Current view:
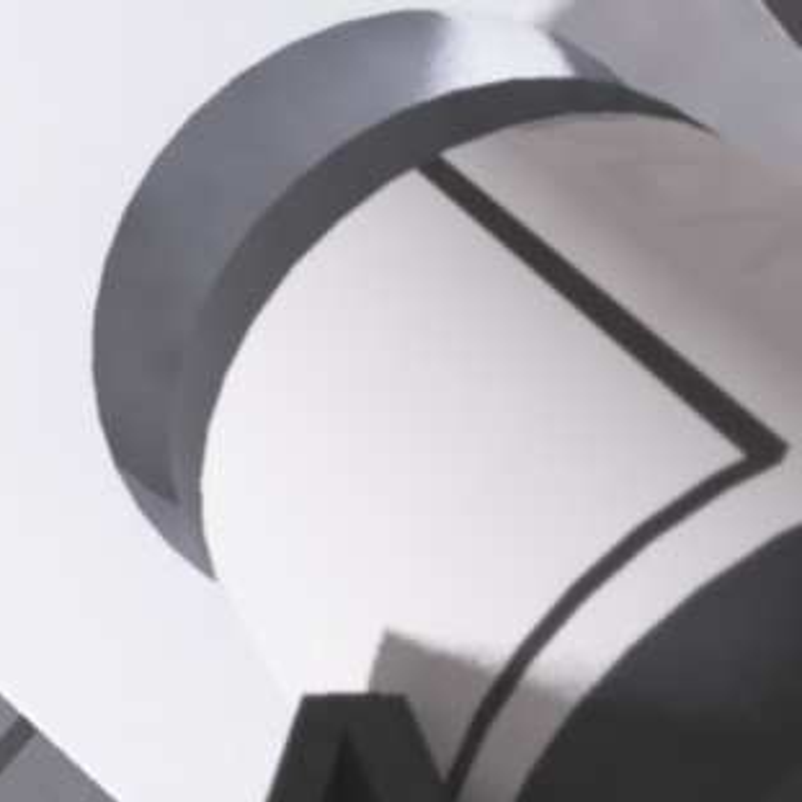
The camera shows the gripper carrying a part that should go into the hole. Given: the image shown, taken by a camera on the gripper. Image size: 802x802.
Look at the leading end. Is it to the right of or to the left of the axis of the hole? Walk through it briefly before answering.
Leading end at (459, 375), hole at (396, 333)
Gap along the axis ≈ 8.1 mm
Pushed straight in, it lands at (419, 349)
Its miss has a component of 25.0 px to the right
Scale that way ≈ 15.75 px/mm
Offset = 25.0 / 15.75 = 1.6 mm
Final answer: Right
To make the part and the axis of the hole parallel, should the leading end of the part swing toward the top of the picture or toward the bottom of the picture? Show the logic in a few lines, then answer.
Leading end at (459, 375)
30 mm back along its center line: (705, 631)
If it were straight, that would be at (659, 512)
The difference has a component of 127.1 px toward the bottom of the picture
At about 20.67 px/mm, that's 127.1 / 20.67 = 6.1 mm
Its tail end leans asin(6.1 / 30) = 12° that way, so its leading end points toward the top of the picture
Final answer: Down
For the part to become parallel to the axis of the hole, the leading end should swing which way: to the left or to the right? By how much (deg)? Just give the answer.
Right, 7°
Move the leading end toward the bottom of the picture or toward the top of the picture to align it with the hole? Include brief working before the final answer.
Leading end at (459, 375), hole at (396, 333)
Gap along the axis ≈ 8.1 mm
Pushed straight in, it lands at (419, 349)
Its miss has a component of 15.7 px toward the bottom of the picture
Scale that way ≈ 15.92 px/mm
Offset = 15.7 / 15.92 = 1.0 mm
Final answer: Up
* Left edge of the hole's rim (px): (91, 333)
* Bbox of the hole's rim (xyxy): [92, 10, 705, 621]
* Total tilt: 14°
